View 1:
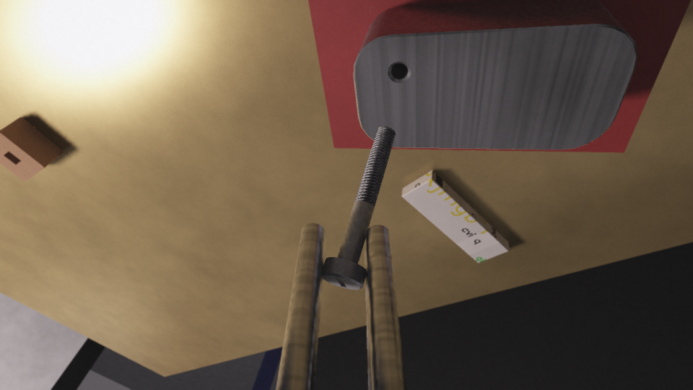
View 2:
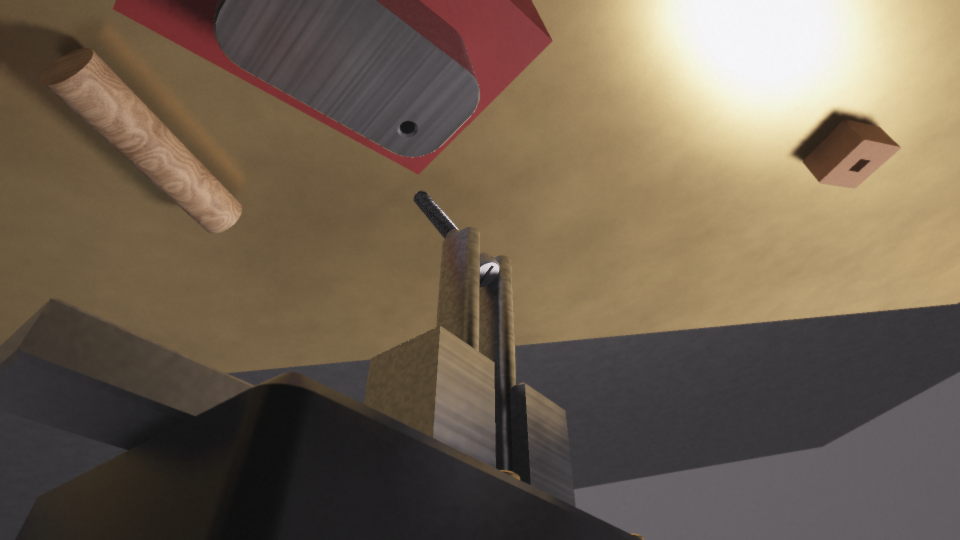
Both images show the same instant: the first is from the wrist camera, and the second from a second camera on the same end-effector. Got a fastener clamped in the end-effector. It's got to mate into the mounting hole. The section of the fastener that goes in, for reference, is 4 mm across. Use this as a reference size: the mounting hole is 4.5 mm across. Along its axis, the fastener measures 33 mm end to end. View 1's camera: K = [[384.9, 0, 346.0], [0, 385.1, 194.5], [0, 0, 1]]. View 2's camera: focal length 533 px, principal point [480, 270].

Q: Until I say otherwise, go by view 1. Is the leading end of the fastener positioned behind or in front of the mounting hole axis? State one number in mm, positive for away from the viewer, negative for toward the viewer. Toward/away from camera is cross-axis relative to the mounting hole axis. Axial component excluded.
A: 0.0

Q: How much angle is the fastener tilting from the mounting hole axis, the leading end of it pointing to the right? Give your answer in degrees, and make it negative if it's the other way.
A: 4

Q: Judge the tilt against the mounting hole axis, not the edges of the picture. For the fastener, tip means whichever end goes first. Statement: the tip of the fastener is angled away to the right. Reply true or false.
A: true

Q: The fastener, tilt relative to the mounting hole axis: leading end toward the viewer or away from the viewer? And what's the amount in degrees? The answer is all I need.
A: toward, 20°
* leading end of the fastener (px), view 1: [386, 131]
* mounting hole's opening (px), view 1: [399, 72]
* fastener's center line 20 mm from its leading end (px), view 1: [360, 217]
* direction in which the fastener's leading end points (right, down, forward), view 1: [0.28, -0.86, 0.42]
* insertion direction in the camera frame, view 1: [0.20, -0.67, 0.71]
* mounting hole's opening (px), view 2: [407, 129]
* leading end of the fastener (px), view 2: [420, 196]
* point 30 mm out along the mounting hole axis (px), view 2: [421, 203]
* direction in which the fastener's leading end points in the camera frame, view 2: [-0.51, -0.61, 0.61]
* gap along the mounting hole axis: 27.6 mm
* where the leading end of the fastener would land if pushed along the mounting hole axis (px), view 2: [407, 128]
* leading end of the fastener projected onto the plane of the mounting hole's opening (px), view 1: [399, 72]
